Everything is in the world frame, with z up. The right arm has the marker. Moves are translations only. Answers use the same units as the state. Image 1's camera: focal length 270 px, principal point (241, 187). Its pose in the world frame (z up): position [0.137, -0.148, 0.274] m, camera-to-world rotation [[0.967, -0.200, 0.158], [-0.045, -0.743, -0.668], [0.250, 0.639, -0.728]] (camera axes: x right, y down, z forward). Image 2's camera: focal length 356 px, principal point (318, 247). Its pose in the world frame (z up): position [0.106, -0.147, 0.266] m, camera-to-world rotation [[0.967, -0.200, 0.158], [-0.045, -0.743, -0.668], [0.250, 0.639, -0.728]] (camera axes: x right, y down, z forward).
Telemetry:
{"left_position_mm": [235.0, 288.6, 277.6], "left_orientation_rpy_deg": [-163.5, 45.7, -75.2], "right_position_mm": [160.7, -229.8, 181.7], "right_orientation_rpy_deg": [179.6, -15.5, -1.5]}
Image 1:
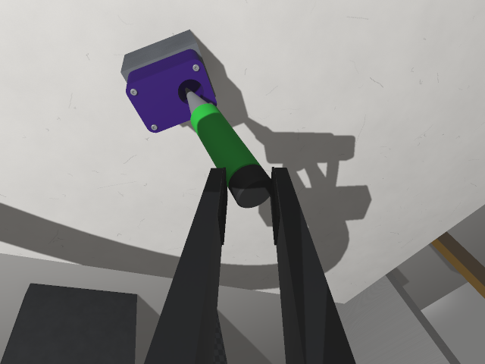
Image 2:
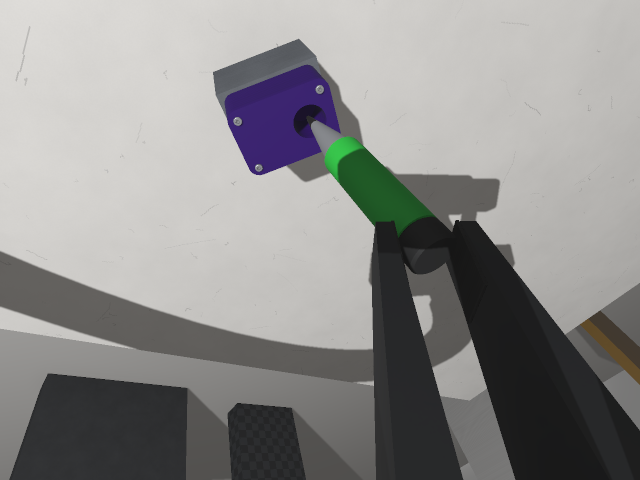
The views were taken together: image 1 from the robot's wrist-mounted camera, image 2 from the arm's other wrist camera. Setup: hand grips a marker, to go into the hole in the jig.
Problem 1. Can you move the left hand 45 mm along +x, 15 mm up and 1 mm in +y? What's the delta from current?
[45.0, 1.0, 15.0]
